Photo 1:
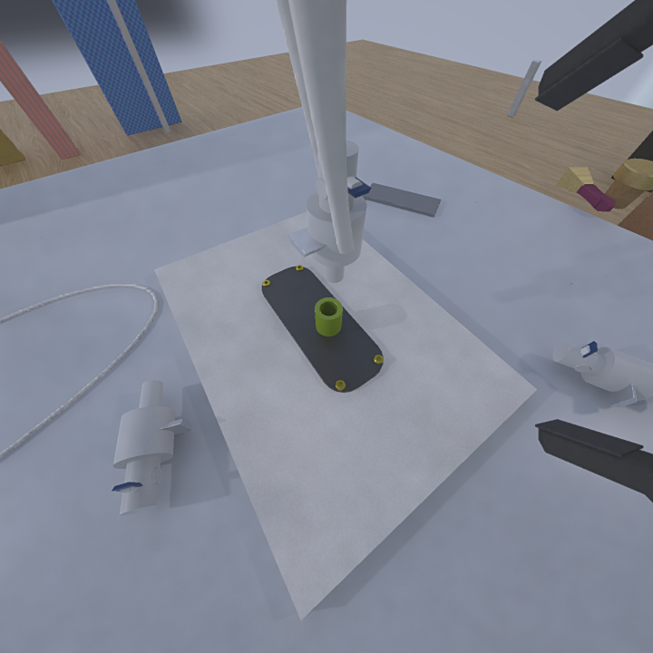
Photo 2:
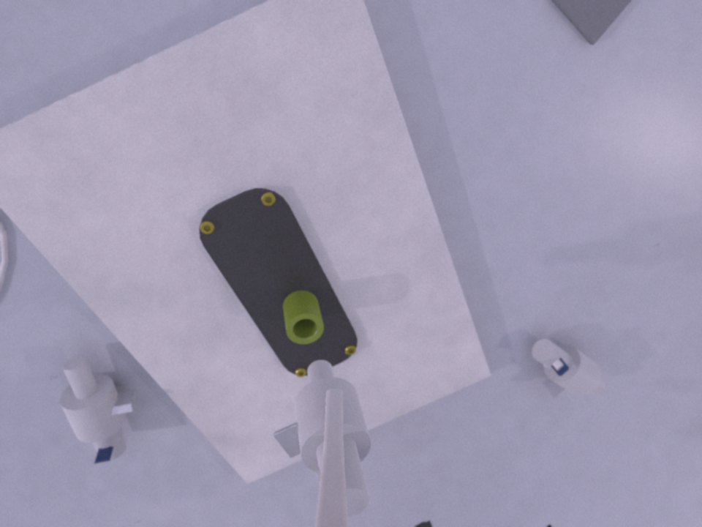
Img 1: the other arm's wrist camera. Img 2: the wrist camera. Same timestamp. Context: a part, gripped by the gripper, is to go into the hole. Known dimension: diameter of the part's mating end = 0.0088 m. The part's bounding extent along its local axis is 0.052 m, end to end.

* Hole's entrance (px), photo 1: (328, 308)
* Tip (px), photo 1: (334, 276)
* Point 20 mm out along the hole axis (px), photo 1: (328, 282)
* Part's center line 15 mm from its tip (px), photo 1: (335, 250)
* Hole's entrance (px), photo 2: (305, 329)
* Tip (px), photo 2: (319, 369)
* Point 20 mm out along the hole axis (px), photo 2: (311, 362)
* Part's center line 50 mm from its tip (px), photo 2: (345, 495)
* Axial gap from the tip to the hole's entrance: 23.7 mm
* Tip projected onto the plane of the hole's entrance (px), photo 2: (311, 328)
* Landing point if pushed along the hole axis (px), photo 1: (333, 307)
